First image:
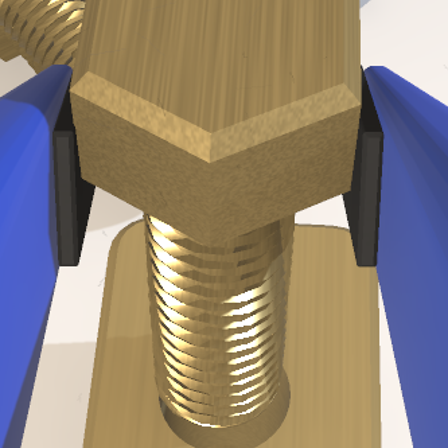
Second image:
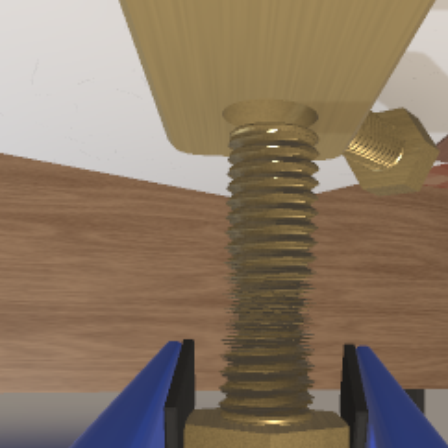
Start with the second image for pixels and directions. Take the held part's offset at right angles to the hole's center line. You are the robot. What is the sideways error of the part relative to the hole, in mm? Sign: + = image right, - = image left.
+1 mm
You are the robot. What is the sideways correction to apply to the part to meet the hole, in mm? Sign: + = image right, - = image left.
-1 mm
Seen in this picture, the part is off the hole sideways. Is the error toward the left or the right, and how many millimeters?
Toward the right, 1 mm
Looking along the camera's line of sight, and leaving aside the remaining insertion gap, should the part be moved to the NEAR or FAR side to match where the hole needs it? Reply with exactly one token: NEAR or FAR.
NEAR
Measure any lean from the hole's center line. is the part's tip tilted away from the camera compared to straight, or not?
no
